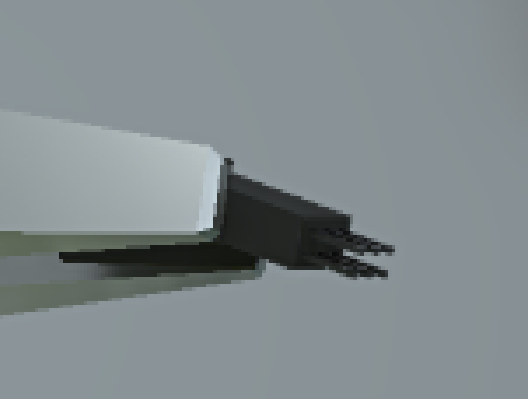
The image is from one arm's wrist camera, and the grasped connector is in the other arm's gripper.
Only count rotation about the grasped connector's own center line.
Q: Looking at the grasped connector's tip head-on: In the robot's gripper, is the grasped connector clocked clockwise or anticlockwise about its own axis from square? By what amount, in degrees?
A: 21° anticlockwise

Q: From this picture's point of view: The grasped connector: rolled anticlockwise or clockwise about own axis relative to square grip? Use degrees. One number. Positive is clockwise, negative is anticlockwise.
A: -21

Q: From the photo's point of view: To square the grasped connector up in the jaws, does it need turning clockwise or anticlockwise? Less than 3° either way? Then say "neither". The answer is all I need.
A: clockwise
